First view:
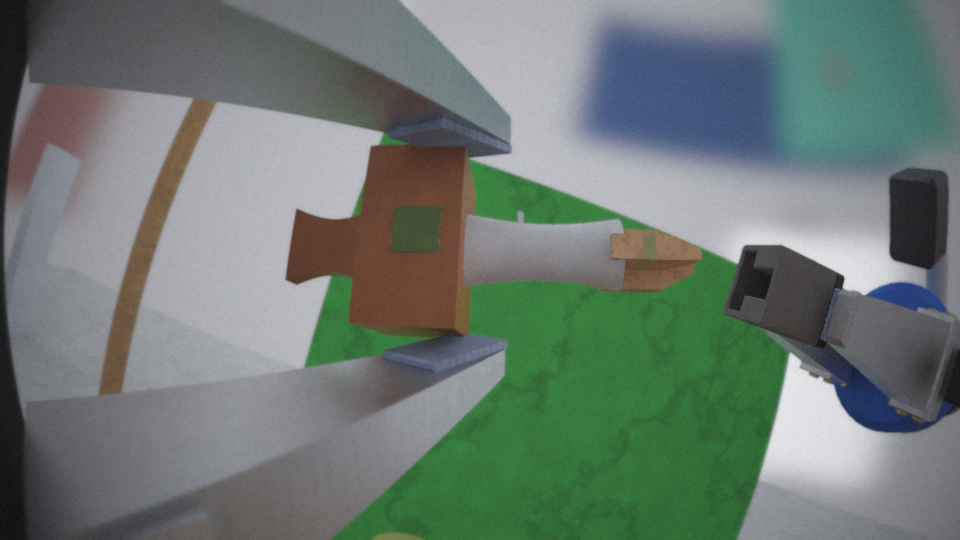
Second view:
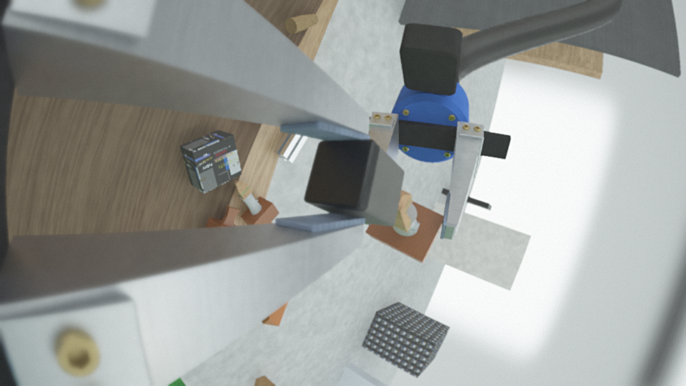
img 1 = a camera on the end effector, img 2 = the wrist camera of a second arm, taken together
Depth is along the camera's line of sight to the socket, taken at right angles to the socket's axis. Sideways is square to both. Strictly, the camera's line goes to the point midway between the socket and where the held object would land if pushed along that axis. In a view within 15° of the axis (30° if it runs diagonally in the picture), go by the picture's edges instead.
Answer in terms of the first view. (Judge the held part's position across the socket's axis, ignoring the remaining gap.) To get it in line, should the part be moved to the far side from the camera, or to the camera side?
To the far side from the camera, 3.5 mm.

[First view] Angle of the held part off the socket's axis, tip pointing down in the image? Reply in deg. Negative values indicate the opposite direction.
-17

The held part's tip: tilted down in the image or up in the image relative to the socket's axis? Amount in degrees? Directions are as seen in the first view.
up, 17 deg

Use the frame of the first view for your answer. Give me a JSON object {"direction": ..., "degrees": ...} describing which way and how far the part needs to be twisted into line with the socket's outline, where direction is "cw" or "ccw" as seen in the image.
{"direction": "cw", "degrees": 16}

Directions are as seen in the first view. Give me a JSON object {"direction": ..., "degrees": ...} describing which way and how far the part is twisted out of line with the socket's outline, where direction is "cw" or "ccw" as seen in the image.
{"direction": "ccw", "degrees": 16}
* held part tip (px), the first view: [695, 257]
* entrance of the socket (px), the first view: [751, 281]
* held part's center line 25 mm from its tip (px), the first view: [591, 253]
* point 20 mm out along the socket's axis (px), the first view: [686, 255]
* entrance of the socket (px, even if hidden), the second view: [374, 195]
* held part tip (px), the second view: [396, 200]
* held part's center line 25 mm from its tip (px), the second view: [401, 214]
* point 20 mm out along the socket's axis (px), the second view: [395, 210]
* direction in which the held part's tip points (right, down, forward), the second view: [-0.26, -0.29, -0.92]
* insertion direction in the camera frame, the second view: [-0.52, -0.30, -0.80]
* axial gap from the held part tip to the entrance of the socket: 19.1 mm
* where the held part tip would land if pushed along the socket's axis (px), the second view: [376, 185]
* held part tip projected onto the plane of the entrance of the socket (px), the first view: [759, 283]

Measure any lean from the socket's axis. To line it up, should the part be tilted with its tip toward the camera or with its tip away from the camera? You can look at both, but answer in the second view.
Tilt it 15° with its tip away from the camera.

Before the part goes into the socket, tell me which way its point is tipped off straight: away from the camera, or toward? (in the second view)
Toward
